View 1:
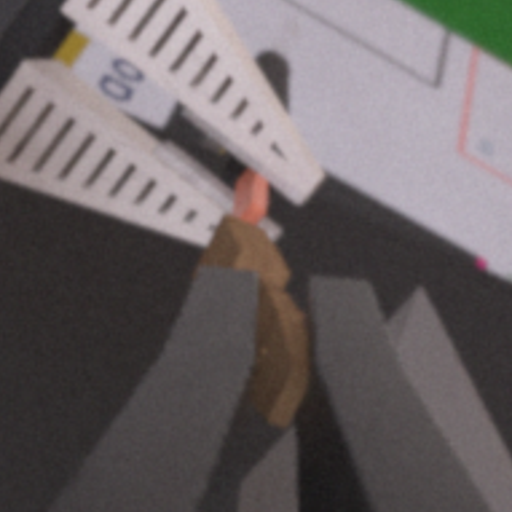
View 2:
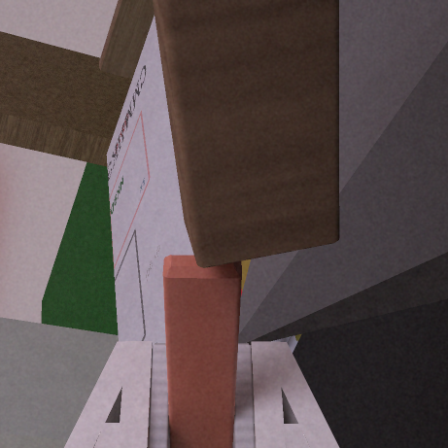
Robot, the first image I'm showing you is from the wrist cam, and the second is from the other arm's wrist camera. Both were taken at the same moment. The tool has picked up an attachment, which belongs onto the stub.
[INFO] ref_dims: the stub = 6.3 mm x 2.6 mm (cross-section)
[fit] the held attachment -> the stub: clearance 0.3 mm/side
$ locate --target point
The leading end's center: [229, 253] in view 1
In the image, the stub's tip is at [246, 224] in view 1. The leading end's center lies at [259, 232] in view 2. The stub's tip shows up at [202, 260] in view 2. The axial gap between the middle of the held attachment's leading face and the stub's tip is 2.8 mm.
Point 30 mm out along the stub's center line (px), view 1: [238, 288]
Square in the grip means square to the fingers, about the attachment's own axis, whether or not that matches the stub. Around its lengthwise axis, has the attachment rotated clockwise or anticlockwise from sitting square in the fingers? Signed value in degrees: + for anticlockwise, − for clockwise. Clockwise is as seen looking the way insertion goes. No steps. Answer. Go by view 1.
-20
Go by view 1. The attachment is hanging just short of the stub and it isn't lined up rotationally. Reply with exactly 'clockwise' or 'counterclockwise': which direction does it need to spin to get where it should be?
clockwise
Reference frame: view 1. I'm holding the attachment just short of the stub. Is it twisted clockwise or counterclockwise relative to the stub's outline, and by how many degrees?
Counterclockwise, 11 degrees.
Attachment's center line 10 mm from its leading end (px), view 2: [250, 113]
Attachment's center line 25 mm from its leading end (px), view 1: [251, 305]
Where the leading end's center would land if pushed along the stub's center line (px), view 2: [257, 258]
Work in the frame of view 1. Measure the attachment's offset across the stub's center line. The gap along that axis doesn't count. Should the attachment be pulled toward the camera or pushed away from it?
pulled
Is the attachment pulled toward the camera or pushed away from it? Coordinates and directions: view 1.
pushed
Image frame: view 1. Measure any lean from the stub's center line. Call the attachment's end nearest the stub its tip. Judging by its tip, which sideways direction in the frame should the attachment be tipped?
Right
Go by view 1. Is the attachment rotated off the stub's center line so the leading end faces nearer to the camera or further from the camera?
Further
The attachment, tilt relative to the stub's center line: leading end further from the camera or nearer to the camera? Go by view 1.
Further
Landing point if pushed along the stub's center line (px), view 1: [230, 248]
